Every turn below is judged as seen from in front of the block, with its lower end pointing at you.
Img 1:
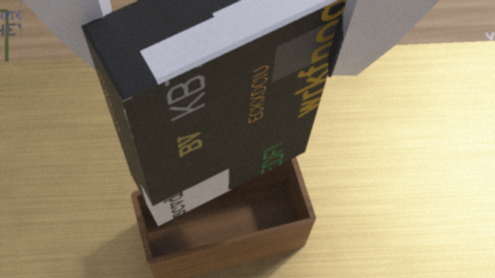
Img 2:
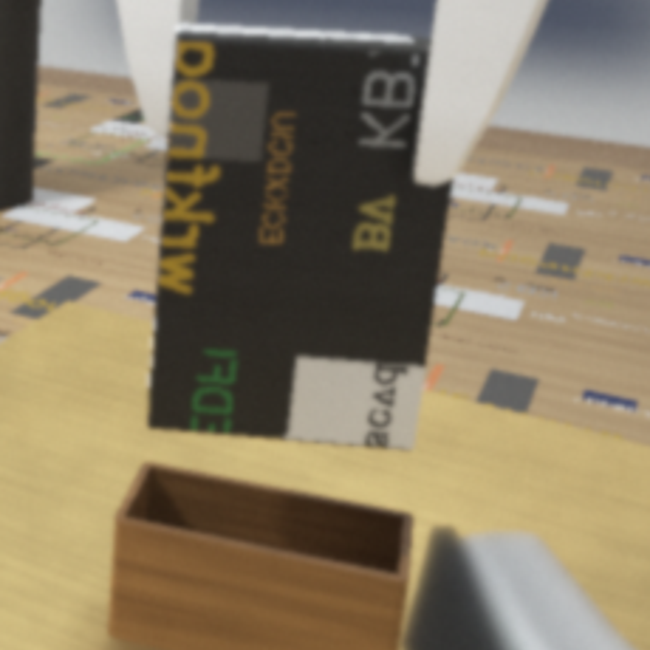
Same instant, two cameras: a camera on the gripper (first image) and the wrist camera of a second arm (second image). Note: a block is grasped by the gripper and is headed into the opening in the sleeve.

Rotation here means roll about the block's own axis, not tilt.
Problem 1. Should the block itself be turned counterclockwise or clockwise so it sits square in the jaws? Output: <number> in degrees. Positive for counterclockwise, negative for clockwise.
29
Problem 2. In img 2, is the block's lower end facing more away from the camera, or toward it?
away
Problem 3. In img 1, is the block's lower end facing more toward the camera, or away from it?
away
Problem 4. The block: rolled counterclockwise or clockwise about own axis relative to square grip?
clockwise
